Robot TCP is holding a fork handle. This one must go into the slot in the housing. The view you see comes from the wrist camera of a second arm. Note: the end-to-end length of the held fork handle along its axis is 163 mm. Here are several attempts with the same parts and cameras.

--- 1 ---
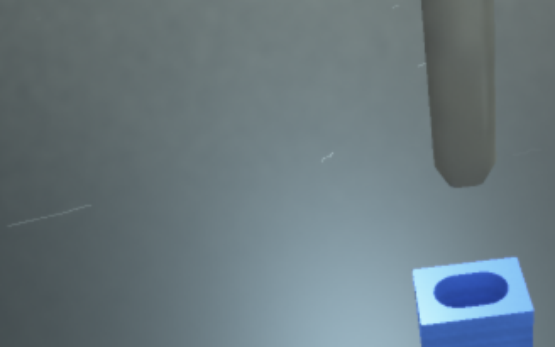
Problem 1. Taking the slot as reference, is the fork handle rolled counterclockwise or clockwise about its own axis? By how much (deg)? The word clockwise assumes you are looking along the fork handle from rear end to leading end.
0°
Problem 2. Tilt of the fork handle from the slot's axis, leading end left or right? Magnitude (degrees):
0°
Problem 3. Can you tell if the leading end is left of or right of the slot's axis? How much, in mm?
0 mm
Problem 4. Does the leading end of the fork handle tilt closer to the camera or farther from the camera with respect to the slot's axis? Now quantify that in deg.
0°
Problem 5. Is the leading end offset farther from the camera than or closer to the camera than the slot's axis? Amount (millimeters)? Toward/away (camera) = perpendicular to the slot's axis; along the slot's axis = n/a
0 mm
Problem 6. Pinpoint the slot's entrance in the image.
[471, 289]
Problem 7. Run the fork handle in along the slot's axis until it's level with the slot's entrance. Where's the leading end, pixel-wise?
[471, 289]

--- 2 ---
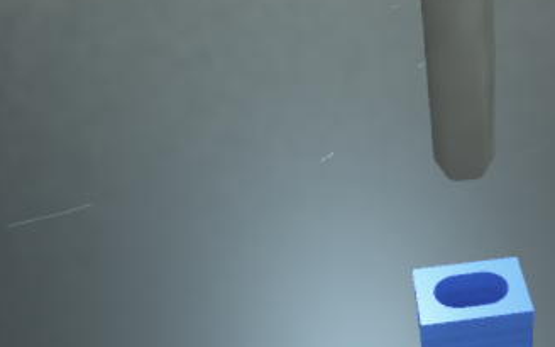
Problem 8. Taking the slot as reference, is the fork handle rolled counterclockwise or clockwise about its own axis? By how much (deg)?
clockwise, 2°
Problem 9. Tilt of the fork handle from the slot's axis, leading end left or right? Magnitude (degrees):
0°
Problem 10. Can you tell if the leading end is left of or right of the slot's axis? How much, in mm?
0 mm
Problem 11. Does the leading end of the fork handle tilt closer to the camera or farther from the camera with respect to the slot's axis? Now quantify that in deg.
0°
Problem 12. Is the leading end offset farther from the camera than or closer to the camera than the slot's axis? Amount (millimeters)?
0 mm
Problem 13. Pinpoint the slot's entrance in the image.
[471, 289]
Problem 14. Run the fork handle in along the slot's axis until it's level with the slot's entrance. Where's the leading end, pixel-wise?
[471, 289]

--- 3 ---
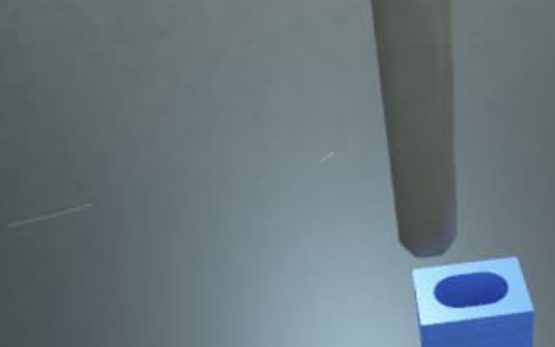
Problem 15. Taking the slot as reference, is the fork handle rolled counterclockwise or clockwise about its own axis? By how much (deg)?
counterclockwise, 1°
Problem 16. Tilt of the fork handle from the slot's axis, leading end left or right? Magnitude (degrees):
left, 1°
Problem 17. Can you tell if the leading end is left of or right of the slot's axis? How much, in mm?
left, 8 mm
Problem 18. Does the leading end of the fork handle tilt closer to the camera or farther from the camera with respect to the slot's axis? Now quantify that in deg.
farther, 10°
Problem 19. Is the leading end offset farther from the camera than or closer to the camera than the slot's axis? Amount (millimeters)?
closer, 1 mm
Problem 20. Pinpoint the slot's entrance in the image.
[471, 289]
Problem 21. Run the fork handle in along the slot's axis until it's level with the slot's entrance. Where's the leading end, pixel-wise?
[433, 296]

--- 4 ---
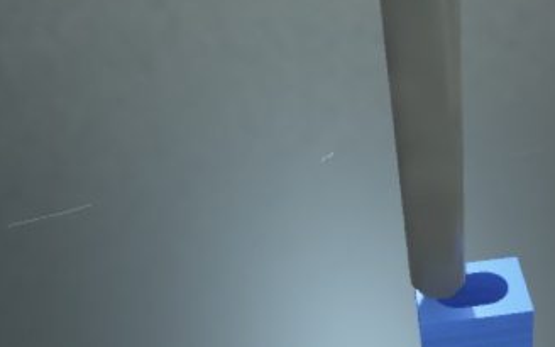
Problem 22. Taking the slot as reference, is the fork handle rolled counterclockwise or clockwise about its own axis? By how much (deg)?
clockwise, 5°
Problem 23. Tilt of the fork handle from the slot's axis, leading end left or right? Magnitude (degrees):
left, 1°
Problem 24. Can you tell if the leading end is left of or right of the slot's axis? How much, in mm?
left, 7 mm
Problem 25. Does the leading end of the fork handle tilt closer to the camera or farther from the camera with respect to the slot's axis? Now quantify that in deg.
farther, 9°
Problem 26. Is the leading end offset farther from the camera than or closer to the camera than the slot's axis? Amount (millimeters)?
closer, 1 mm
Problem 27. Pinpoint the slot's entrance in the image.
[471, 289]
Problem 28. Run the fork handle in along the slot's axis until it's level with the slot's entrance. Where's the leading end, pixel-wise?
[439, 293]

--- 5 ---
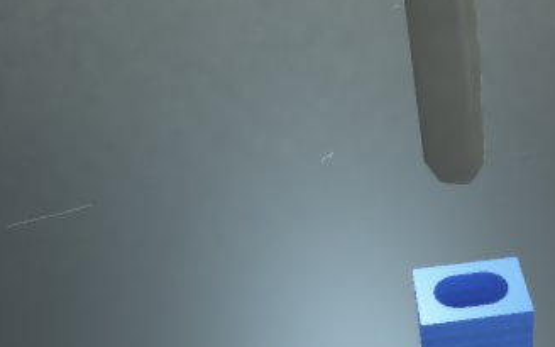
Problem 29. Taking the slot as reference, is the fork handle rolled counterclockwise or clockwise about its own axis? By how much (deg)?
clockwise, 23°
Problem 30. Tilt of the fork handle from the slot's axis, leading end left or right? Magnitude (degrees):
right, 1°
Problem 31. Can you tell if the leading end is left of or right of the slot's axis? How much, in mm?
left, 2 mm
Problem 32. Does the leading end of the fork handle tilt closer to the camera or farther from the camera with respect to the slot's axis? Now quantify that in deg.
farther, 2°
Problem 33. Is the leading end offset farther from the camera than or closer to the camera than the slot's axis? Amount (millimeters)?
0 mm
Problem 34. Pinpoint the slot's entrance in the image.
[471, 289]
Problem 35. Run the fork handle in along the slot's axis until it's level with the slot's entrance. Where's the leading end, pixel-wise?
[462, 288]

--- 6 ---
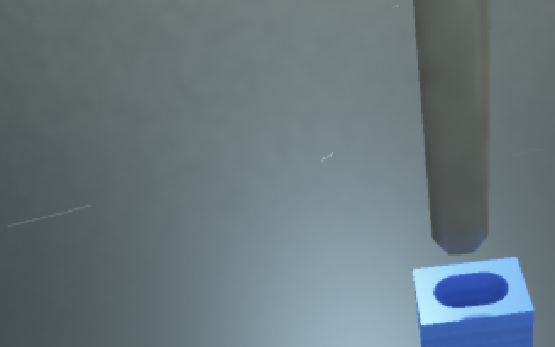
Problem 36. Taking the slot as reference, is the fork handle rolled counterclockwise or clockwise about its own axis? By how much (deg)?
0°
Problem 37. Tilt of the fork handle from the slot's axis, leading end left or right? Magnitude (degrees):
left, 1°
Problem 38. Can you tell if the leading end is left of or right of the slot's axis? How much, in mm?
left, 2 mm
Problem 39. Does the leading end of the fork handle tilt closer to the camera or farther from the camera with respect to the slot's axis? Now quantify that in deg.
farther, 8°
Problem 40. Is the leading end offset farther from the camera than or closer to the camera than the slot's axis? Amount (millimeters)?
0 mm
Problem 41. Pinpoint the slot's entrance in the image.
[471, 289]
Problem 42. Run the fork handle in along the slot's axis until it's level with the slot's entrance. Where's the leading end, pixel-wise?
[463, 288]

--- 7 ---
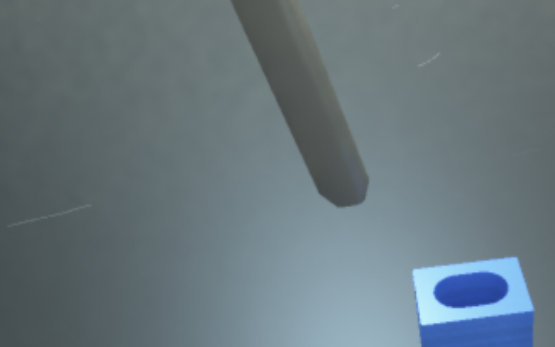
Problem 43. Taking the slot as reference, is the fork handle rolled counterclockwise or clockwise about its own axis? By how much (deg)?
clockwise, 15°
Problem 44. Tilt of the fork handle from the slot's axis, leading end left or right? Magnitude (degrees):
right, 12°
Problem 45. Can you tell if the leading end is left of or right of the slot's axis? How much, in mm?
left, 23 mm
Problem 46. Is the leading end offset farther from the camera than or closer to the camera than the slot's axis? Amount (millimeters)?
farther, 19 mm
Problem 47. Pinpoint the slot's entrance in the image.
[471, 289]
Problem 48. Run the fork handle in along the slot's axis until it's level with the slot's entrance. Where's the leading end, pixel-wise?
[358, 246]

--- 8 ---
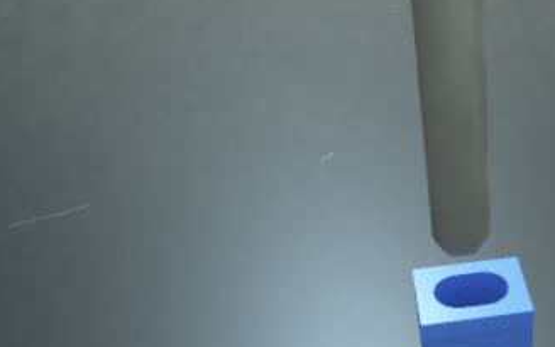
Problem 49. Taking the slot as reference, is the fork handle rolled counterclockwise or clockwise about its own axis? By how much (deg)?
0°
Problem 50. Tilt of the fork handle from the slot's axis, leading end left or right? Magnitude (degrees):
0°
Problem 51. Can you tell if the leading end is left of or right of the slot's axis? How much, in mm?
left, 1 mm
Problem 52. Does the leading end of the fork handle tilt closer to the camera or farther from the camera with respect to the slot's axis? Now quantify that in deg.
0°
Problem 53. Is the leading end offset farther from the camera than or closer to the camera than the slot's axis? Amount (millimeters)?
closer, 1 mm
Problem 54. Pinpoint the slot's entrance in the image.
[471, 289]
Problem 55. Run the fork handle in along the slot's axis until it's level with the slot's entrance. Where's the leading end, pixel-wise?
[464, 294]
